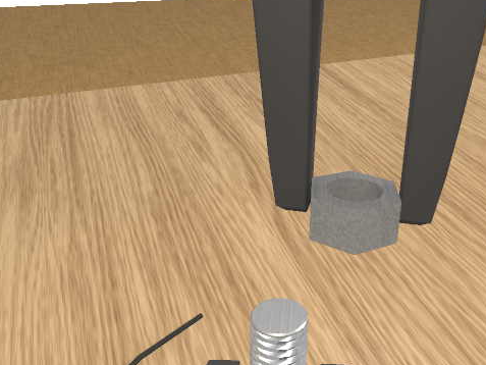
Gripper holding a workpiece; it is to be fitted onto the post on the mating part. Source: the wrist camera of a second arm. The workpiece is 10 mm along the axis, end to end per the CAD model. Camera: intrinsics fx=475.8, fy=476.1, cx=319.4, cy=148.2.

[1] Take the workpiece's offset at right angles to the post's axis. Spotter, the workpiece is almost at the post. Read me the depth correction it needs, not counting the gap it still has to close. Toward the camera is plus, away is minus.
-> +18.1 mm
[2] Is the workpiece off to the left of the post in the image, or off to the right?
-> It's off to the right.
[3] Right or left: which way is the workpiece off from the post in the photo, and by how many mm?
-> Right, 14.4 mm
